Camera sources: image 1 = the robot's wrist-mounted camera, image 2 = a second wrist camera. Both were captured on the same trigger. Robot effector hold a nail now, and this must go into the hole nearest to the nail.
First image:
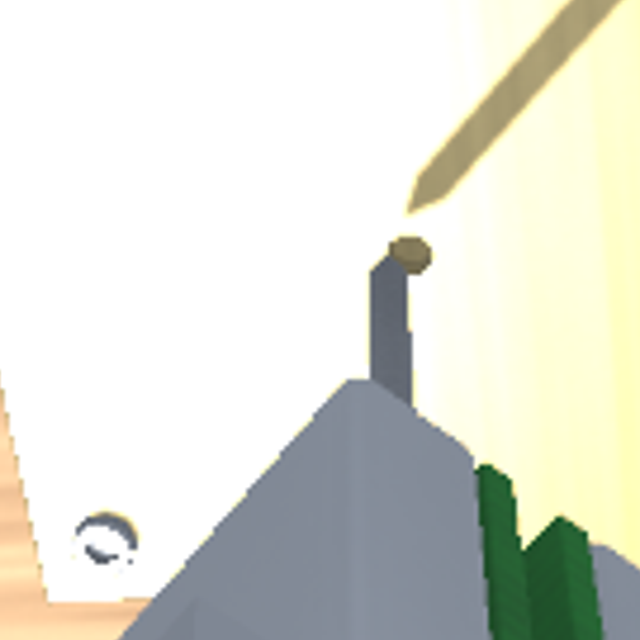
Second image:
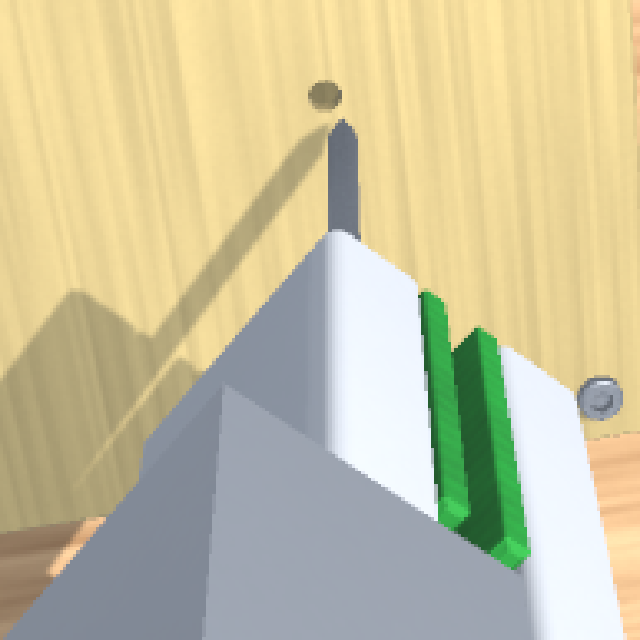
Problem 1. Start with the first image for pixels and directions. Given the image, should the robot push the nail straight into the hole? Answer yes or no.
No. Tilt the nail's rear end 5 degrees left and 6 degrees away from the camera, pivoting on its tip. Shift the nail 1.5 mm right and 1.1 mm away from the camera. Then slide it straight in.
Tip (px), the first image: (386,256)
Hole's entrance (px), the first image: (409,255)
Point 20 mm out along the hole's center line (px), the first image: (382,406)
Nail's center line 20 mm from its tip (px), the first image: (391,384)
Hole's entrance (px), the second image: (325,96)
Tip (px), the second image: (342,119)
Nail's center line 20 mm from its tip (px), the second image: (344,222)
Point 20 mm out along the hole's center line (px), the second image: (349,174)
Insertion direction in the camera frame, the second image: [-0.11, -0.54, 0.83]
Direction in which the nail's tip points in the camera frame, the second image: [-0.01, -0.62, 0.79]
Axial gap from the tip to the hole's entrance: 3.0 mm
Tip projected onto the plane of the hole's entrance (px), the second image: (338,109)
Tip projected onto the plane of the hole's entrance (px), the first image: (390,236)
